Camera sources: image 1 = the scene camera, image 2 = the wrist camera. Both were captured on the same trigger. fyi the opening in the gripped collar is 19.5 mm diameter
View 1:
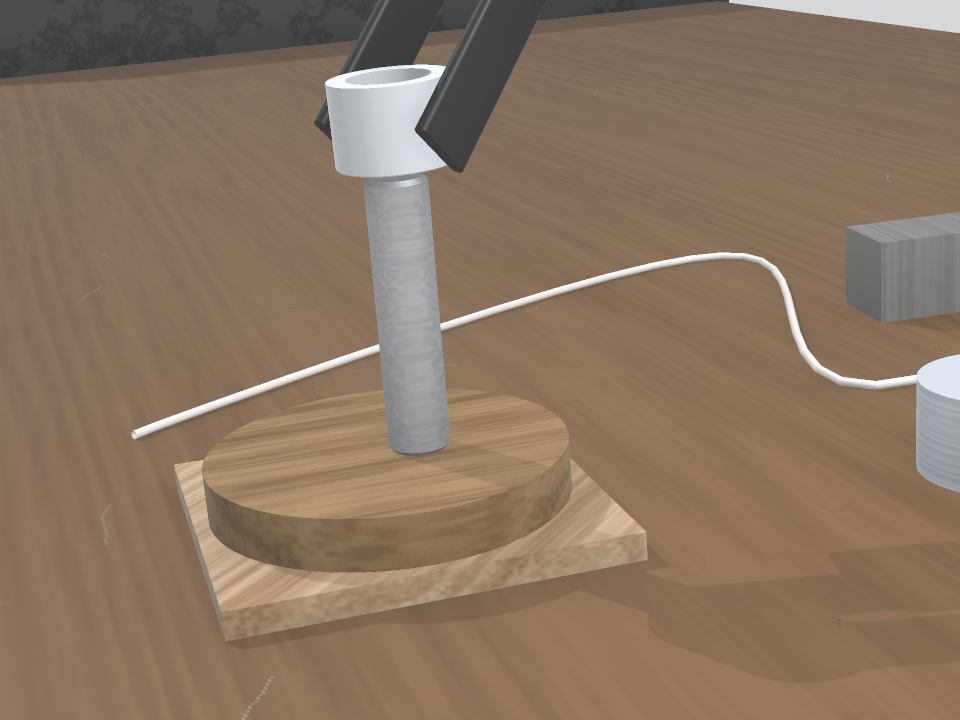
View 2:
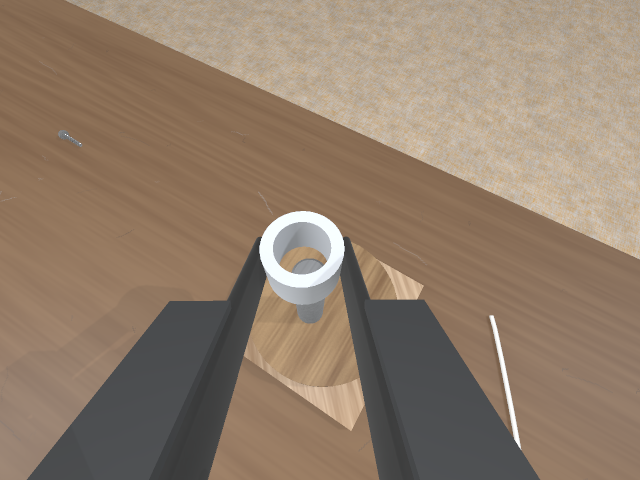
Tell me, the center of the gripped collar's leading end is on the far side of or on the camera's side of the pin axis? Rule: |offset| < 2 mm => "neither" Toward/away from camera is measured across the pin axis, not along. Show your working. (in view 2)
View 2: bottom at (303, 269), pin at (309, 274)
View 1: bottom at (398, 162), pin at (395, 176)
Let g be the gap along the axis, d the offset away from view 2's camera, and s the offset to the right in view 2
s ≈ -2.2 mm
In view 2 it looks 2.1 mm out along the axis: 0.32 g + 0.95 d + 0.03 s = 2.1
In view 1 it looks 3.0 mm out along the axis: 0.98 g - 0.13 d + 0.12 s = 3.0
Solving: g = 3.5 mm, d = 1.1 mm
So: neither
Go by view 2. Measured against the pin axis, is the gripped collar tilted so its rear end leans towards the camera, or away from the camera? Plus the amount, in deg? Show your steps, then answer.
If it were straight, the gripped collar would be seen about 20° from end-on
It's seen about 22° from end-on
Its rear end leans 22 - 20 = 2° away from the camera, so its bottom points towards the camera
So: Away, 2°
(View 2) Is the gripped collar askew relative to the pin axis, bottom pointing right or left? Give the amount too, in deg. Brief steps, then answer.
Bottom at (303, 269)
10 mm back along its center line: (303, 258)
If it were straight, that would be at (303, 259)
The difference has a component of 0.1 px left
At about 2.77 px/mm, that's 0.1 / 2.77 = 0.0 mm
Its rear end leans asin(0.0 / 10) = 0° that way
So: 0°
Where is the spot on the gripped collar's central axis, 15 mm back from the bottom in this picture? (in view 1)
(390, 97)
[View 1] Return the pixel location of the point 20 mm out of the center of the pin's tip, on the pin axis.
(387, 89)
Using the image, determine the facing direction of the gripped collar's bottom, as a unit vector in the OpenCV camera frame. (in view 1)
[0.10, 0.94, 0.33]
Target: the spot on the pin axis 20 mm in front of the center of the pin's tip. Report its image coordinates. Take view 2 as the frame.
(309, 255)
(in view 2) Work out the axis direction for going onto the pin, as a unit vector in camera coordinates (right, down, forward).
[-0.02, 0.42, 0.91]
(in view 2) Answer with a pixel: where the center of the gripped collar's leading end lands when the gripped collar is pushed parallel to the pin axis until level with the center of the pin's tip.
(303, 272)
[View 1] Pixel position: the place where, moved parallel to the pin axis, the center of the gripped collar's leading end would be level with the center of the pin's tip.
(399, 178)
